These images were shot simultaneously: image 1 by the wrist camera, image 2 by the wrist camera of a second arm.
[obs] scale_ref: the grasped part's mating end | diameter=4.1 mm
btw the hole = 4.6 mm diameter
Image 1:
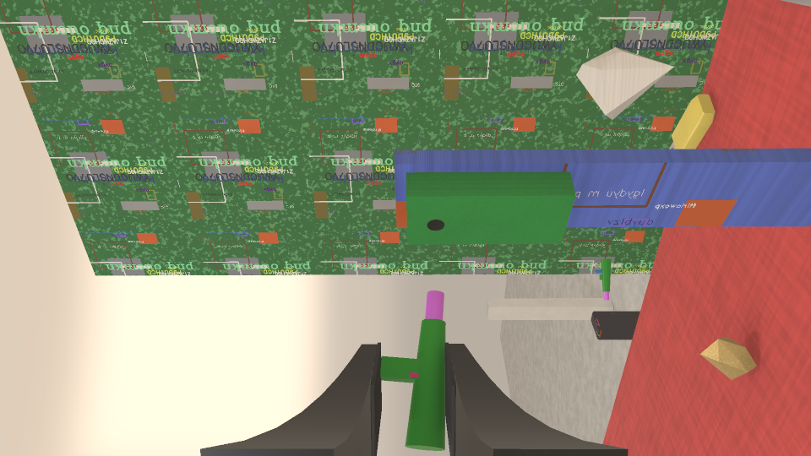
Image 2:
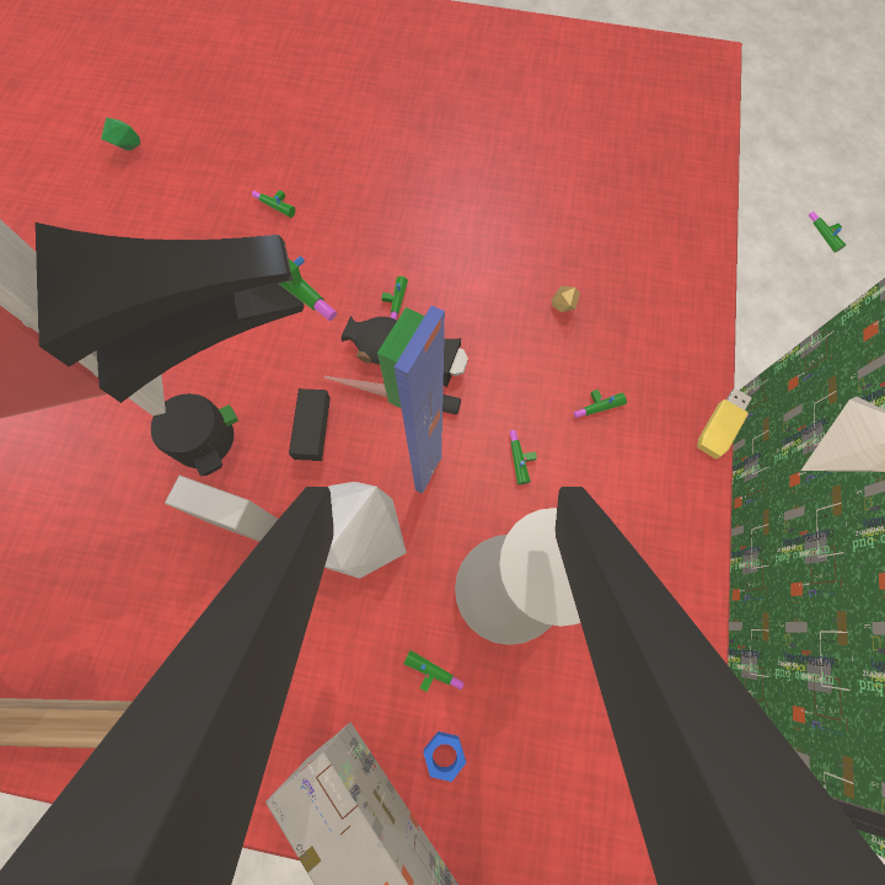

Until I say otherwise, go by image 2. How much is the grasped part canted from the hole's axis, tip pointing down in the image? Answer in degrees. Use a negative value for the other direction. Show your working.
Tip at [332, 316]
10 mm back along its center line: [311, 298]
If it were straight, that would be at [307, 304]
The difference has a component of 7.1 px up in the image
At about 2.9 px/mm, that's 7.1 / 2.9 = 2.4 mm
Its rear end leans asin(2.4 / 10) = 14° that way, so its tip points down in the image
Answer: +14

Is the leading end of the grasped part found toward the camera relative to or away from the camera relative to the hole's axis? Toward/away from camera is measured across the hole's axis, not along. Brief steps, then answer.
Image 2: tip at [332, 316], hole at [395, 337]
Image 1: tip at [435, 293], hole at [435, 225]
Let g be the gap along the axis, d the offset away from image 2's camera, and s the offset downward in image 2
s ≈ 2.6 mm
In image 2 it looks 22.6 mm out along the axis: 0.96 g - 0.3 d = 22.6
In image 1 it looks -0.6 mm across the axis (right is positive): 0.89 d + 0.46 s = -0.6
Solving: g = 22.9 mm, d = -2.0 mm
Answer: Toward

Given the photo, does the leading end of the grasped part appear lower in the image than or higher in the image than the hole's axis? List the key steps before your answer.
Tip at [332, 316], hole at [395, 337]
Gap along the axis ≈ 23.0 mm
Pushed straight in, it lands at [390, 343]
Its miss has a component of 7.7 px down in the image
Scale that way ≈ 2.96 px/mm
Offset = 7.7 / 2.96 = 2.6 mm
Answer: Lower
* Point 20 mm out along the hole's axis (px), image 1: [438, 290]
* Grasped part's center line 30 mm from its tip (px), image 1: [426, 428]
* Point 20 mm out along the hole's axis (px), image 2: [345, 313]
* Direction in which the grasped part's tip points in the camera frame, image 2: [0.75, 0.65, -0.12]
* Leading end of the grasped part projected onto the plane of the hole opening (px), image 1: [433, 217]

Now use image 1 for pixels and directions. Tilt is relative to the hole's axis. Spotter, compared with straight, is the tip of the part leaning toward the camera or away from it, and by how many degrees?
Toward the camera, 13°

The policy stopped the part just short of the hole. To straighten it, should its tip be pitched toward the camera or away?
Its tip should be pitched away from the camera.
